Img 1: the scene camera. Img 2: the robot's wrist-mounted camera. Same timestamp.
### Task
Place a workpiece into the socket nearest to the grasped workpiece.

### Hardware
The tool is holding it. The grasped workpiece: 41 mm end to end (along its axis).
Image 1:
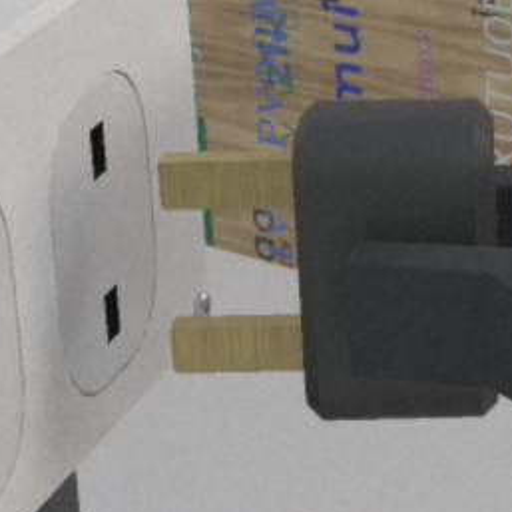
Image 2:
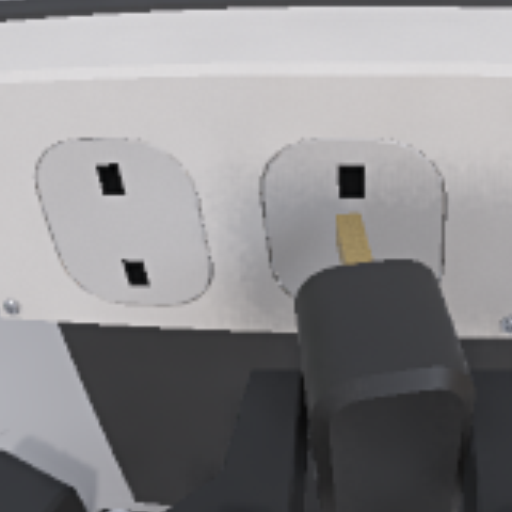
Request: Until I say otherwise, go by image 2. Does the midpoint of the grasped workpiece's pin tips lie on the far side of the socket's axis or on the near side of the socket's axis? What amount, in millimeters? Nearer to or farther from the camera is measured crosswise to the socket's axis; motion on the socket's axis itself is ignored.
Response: 3 mm to the far side
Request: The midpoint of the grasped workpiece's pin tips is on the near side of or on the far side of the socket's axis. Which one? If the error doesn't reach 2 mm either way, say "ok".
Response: Far side
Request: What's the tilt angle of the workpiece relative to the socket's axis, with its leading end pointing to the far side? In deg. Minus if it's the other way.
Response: 2
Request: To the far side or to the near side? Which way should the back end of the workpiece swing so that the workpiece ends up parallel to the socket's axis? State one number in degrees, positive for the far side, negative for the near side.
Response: 2
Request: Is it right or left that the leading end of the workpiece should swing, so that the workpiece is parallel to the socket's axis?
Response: Right
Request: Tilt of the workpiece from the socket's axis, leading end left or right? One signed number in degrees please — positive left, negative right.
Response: 13
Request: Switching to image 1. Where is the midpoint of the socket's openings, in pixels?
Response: (105, 233)
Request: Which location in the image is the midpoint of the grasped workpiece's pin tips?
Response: (166, 264)
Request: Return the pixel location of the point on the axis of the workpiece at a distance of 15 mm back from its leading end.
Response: (287, 261)
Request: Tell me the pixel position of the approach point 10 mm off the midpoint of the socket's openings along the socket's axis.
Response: (181, 238)
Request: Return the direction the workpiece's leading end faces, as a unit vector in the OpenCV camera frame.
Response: [-0.99, 0.02, -0.10]
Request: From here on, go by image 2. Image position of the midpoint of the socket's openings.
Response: (354, 233)
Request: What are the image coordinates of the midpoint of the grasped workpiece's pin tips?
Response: (349, 278)
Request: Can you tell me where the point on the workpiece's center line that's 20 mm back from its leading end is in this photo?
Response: (369, 364)
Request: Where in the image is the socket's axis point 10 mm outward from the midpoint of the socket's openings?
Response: (349, 271)
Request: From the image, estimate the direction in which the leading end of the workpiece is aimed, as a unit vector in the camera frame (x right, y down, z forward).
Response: [-0.18, -0.61, 0.77]
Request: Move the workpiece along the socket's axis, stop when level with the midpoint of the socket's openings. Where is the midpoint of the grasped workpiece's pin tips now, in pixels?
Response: (353, 248)
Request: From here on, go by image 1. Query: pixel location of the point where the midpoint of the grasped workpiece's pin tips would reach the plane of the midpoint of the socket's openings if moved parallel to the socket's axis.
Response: (106, 259)
